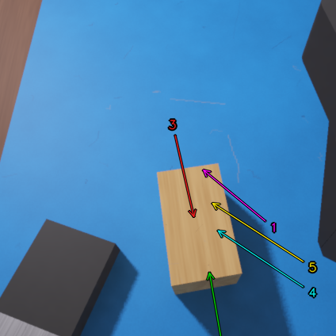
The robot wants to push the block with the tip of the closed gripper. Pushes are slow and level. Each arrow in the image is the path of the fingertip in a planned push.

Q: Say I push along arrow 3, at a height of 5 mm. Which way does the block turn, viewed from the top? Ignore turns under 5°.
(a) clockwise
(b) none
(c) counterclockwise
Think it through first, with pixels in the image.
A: The push goes from (175, 135) to (193, 216).
In the image, it goes mostly down.
The center of mass is at (196, 228). Projected to the push's height, it's at (196, 233).
The push's line passes through the center of mass.
Pushing down, through the center of mass, slides it with almost no turn.
Answer: b
